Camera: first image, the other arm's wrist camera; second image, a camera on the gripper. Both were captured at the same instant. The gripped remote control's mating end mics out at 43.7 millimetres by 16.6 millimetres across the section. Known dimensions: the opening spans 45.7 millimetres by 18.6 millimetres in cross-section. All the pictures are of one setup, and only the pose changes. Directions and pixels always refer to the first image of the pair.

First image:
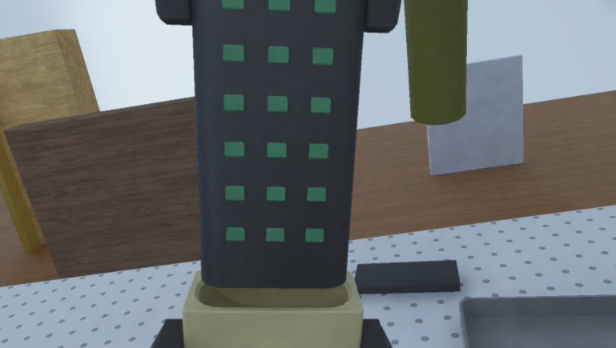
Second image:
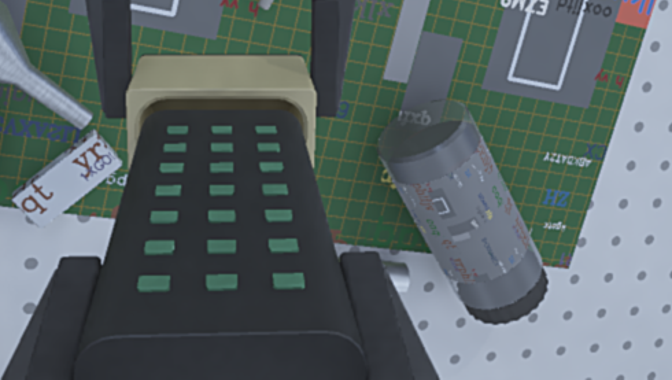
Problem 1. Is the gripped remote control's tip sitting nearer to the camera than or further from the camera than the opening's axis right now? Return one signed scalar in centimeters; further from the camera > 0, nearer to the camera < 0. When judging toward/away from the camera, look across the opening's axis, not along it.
0.00
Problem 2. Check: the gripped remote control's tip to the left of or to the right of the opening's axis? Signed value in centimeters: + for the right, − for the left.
0.00
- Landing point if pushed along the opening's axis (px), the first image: (274, 289)

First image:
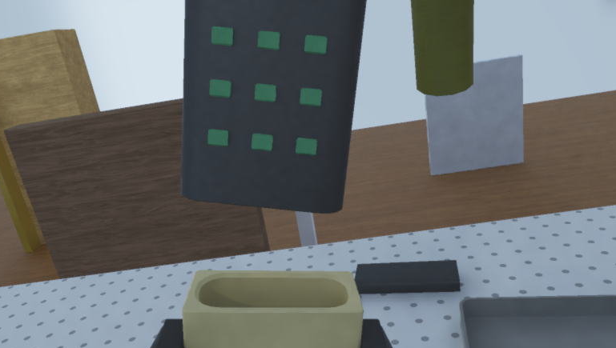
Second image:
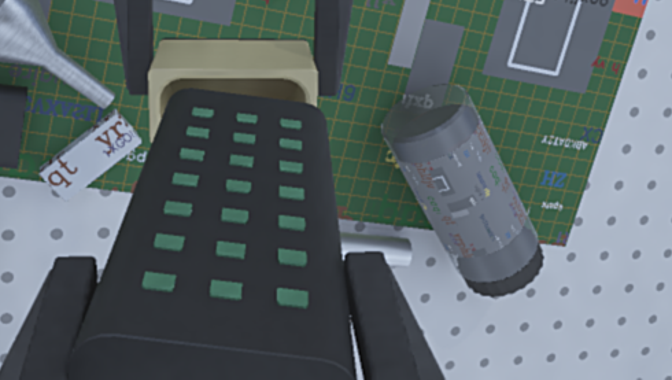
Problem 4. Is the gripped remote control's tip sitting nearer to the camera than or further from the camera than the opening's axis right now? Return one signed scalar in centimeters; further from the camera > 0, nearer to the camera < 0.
-0.68
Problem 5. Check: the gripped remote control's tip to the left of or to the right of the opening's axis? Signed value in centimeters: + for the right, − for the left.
-0.37
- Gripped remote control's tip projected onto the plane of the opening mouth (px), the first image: (261, 300)

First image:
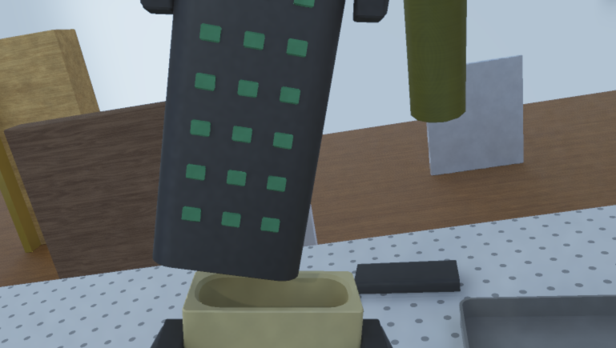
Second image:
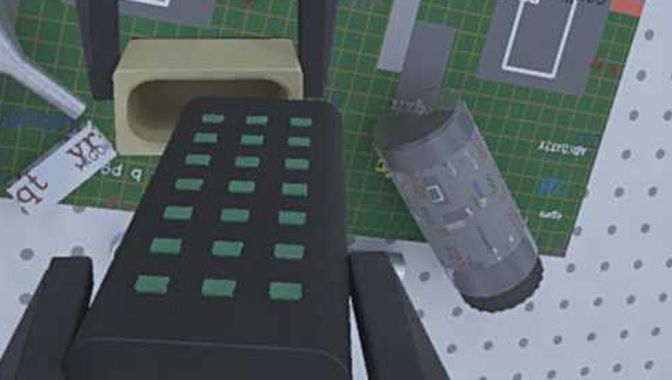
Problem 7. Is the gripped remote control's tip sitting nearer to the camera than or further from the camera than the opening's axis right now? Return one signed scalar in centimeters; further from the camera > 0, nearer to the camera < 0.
+0.21
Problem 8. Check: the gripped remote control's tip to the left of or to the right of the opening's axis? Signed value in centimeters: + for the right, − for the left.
-1.43
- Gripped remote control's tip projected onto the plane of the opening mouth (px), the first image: (227, 286)
